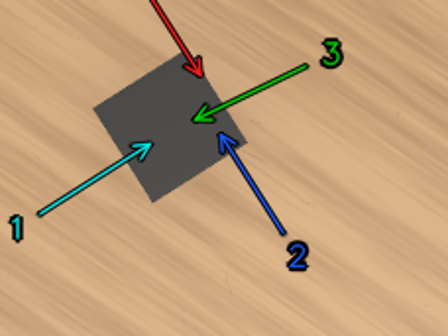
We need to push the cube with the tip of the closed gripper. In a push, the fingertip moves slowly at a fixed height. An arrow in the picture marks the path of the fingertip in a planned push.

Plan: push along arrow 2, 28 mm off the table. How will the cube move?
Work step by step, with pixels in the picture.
The push goes from [283, 233] to [220, 134].
In the picture, it goes mostly up.
The center of mass is at [172, 128].
The push's line passes right of the center of mass.
Pushing up, right of the center of mass, turns it counterclockwise.
Answer: It slides, and turns counterclockwise by about 20° (seen from above).
